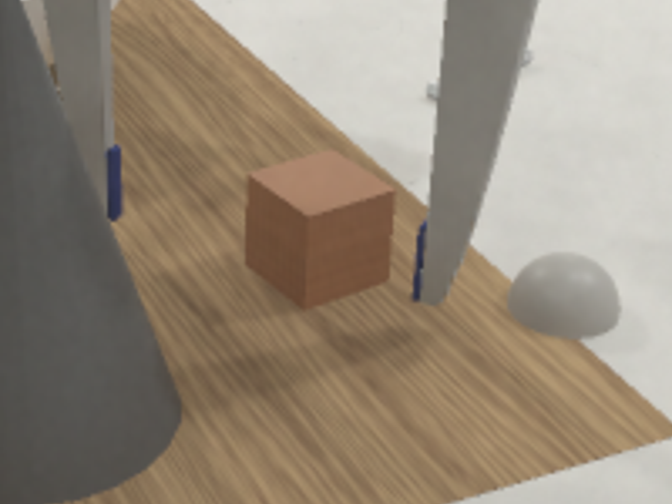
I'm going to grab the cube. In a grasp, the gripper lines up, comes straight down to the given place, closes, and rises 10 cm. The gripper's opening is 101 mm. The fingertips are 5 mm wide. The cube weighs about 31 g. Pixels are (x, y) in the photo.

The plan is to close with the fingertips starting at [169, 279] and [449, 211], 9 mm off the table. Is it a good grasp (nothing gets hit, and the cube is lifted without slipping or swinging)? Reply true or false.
true
